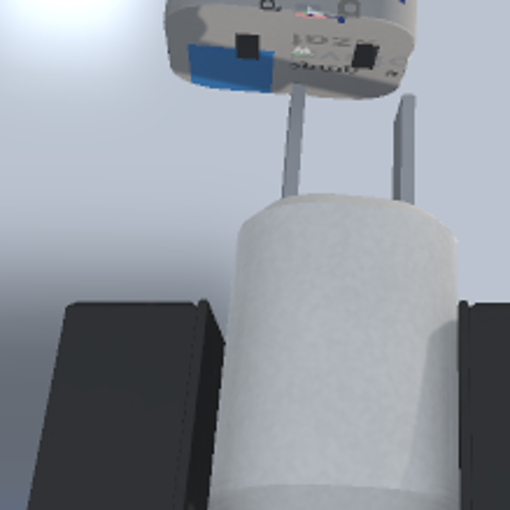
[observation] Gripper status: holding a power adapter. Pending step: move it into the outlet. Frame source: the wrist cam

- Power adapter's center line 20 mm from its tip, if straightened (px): (340, 271)
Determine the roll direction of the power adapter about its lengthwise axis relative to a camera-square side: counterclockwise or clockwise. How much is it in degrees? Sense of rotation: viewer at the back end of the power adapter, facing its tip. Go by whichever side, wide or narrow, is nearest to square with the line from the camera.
5.8 deg clockwise
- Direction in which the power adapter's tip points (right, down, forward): [0.01, -0.81, 0.58]
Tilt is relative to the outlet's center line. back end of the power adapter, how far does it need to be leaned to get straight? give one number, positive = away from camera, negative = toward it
+12.3°
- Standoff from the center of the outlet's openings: 0.0011 m
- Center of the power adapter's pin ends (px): (351, 101)
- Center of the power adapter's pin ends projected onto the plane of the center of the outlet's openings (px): (351, 92)
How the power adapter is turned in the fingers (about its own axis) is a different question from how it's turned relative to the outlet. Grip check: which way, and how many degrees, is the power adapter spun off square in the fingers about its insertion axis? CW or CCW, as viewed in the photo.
CW 10.7°
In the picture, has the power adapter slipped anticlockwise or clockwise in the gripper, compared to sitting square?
clockwise
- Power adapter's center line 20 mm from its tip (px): (343, 259)
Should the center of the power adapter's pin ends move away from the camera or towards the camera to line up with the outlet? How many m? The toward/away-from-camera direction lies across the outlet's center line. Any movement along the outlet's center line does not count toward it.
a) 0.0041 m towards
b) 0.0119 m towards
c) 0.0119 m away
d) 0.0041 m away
b
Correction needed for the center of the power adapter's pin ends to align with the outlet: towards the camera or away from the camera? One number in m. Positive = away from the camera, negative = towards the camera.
-0.0119
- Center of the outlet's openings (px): (306, 51)
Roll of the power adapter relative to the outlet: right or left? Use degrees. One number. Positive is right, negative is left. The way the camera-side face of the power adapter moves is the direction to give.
1.6
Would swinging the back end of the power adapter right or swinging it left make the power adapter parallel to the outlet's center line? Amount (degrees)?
0.3 deg left
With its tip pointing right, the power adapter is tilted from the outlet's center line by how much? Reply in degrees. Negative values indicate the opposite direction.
-0.3
